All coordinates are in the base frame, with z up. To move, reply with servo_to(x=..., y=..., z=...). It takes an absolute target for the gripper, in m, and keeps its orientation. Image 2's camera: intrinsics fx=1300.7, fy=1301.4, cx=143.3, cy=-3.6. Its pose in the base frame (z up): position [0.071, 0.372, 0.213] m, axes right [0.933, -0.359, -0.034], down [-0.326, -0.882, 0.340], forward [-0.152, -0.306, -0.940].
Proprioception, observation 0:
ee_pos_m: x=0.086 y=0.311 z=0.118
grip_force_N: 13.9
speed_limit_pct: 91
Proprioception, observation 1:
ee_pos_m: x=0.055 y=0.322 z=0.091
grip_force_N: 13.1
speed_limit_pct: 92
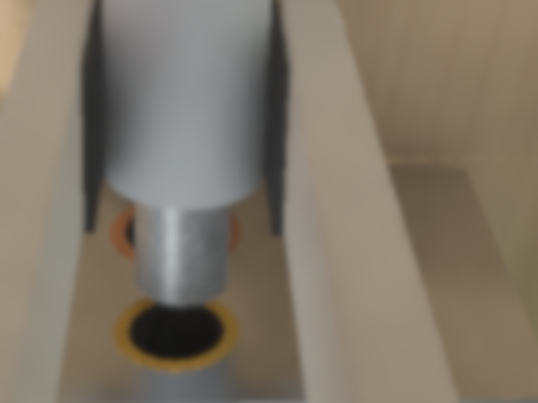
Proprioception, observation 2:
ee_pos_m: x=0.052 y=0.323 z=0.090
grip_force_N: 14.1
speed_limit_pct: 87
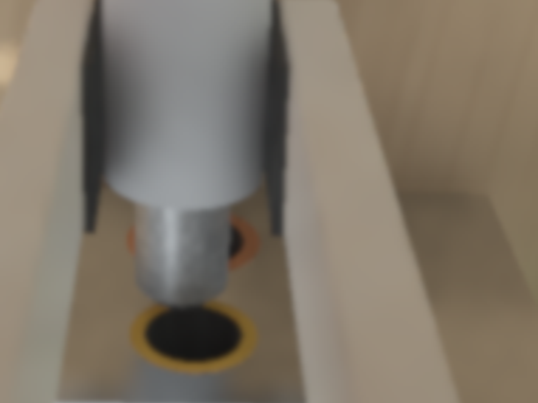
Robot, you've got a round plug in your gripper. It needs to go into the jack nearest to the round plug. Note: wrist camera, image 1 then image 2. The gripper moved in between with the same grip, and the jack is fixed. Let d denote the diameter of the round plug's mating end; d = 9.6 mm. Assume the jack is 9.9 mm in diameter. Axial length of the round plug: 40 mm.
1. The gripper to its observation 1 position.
servo_to(x=0.055, y=0.322, z=0.091)

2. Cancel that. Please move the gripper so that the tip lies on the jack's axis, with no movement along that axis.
servo_to(x=0.053, y=0.323, z=0.096)

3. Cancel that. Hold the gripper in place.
servo_to(x=0.052, y=0.323, z=0.090)
